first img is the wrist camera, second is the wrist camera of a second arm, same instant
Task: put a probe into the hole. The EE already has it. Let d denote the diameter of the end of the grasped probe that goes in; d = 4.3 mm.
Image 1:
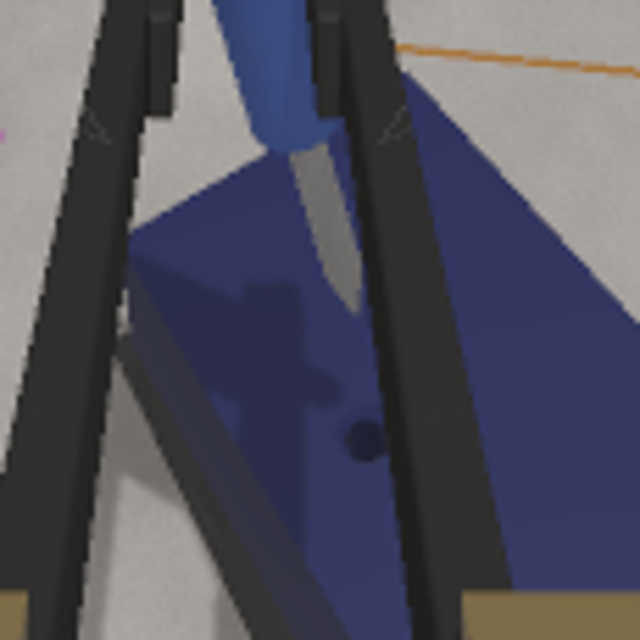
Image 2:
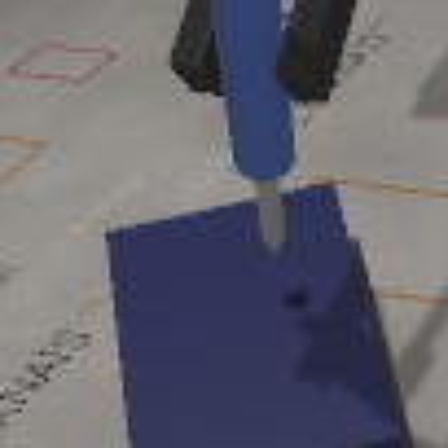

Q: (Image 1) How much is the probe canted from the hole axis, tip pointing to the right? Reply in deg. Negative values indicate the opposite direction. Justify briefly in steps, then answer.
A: Tip at (356,312)
30 mm back along its center line: (294,105)
If it were straight, that would be at (340,118)
The difference has a component of 44.5 px to the left
At about 9.09 px/mm, that's 44.5 / 9.09 = 4.9 mm
Its tail end leans asin(4.9 / 30) = 9° that way, so its tip points to the right
=> 9
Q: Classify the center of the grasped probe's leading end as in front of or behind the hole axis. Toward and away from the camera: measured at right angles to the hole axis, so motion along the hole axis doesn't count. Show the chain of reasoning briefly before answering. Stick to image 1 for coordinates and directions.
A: Image 1: tip at (356,312), hole at (365,434)
Image 2: tip at (275,253), hole at (296,298)
Let g be the gap along the axis, d the offset away from image 1's camera, and s the offset to the right in image 1
s ≈ 0.0 mm
In image 1 it looks 11.5 mm out along the axis: 0.55 g + 0.84 d = 11.5
In image 2 it looks 9.3 mm out along the axis: 0.68 g - 0.62 d + 0.39 s = 9.3
Solving: g = 16.4 mm, d = 3.0 mm
=> Behind
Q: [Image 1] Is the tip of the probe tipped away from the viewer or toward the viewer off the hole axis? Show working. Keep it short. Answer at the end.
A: If it were straight, the probe would be seen about 37° from end-on
It's seen about 42° from end-on
Its tail end leans 42 - 37 = 5° away from the viewer, so its tip points toward the viewer
=> Toward
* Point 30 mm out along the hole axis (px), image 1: (351,251)
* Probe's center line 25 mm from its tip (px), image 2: (266,171)
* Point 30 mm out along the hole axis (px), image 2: (267,192)
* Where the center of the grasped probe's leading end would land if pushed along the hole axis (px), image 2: (291,309)
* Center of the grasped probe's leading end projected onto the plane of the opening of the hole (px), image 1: (363,409)
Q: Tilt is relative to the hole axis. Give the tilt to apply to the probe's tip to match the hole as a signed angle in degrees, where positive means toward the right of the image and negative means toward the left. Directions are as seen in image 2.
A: +5°
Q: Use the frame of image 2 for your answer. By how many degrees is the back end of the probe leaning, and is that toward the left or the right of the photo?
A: 5°, toward the right.
